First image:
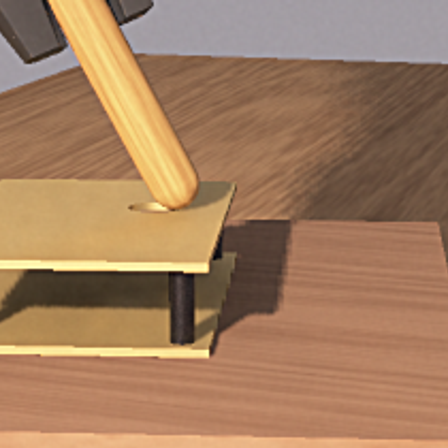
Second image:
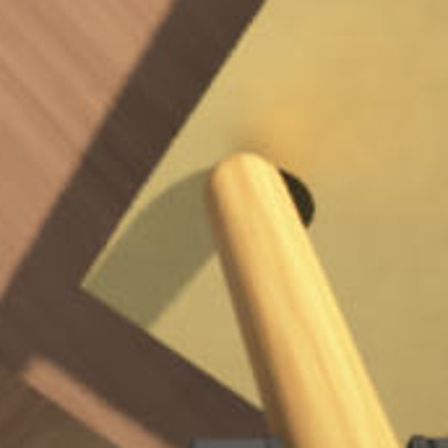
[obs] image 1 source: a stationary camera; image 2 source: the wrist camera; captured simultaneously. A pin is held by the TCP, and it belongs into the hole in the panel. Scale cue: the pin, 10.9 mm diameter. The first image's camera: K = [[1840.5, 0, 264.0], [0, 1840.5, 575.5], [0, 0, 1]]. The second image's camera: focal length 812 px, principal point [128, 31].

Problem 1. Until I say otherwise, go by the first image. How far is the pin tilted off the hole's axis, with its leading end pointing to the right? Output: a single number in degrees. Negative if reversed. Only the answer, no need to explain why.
28

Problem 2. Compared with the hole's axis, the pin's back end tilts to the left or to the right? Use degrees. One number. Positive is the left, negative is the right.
28

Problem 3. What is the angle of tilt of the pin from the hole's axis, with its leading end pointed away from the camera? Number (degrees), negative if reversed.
2

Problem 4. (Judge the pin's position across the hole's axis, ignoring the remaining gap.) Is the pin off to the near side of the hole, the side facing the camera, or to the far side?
near

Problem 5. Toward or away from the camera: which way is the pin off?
Toward the camera
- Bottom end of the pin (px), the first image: [186, 205]
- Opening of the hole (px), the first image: [155, 207]
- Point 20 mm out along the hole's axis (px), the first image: [153, 112]
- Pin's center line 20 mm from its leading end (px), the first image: [141, 122]
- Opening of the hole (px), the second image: [271, 203]
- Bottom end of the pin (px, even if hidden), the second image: [234, 169]
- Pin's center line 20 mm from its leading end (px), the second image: [274, 282]
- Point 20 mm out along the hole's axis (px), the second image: [240, 297]
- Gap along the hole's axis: 0.8 mm
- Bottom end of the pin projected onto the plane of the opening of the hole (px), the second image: [235, 166]
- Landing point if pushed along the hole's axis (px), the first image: [186, 209]
